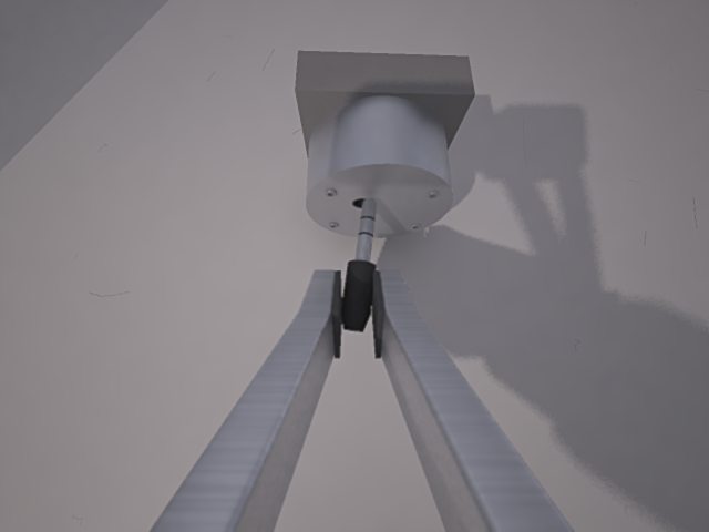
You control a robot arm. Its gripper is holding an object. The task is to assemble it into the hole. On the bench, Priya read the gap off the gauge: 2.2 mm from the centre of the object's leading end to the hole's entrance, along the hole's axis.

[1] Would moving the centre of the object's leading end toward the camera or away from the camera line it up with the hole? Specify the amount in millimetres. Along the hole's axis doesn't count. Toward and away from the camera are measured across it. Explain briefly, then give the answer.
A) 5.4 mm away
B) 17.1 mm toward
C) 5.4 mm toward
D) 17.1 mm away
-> Tip at x=370, y=201, hole at x=361, y=203
Gap along the axis ≈ 2.2 mm
Pushed straight in, it lands at x=370, y=197
Its miss has a component of 6.2 px toward the camera
Scale that way ≈ 1.15 px/mm
Offset = 6.2 / 1.15 = 5.4 mm
So: A

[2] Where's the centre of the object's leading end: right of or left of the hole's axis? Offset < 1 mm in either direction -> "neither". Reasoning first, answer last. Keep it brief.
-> Tip at x=370, y=201, hole at x=361, y=203
Gap along the axis ≈ 2.2 mm
Pushed straight in, it lands at x=370, y=197
Its miss has a component of 8.6 px right
Scale that way ≈ 2.18 px/mm
Offset = 8.6 / 2.18 = 3.9 mm
So: Right

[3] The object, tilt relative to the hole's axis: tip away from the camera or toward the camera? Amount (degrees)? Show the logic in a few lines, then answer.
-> If it were straight, the object would be seen about 59° from end-on
It's seen about 59° from end-on
Its back end leans 59 - 59 = 0°
So: 0°

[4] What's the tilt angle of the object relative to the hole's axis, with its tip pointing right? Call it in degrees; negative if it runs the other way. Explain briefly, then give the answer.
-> Tip at x=370, y=201
50 mm back along its center line: x=355, y=312
If it were straight, that would be at x=372, y=313
The difference has a component of 16.8 px left
At about 2.55 px/mm, that's 16.8 / 2.55 = 6.6 mm
Its back end leans asin(6.6 / 50) = 8° that way, so its tip points right
So: 8
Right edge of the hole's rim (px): x=368, y=203
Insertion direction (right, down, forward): [0.00, -0.95, 0.30]
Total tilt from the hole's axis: 8°
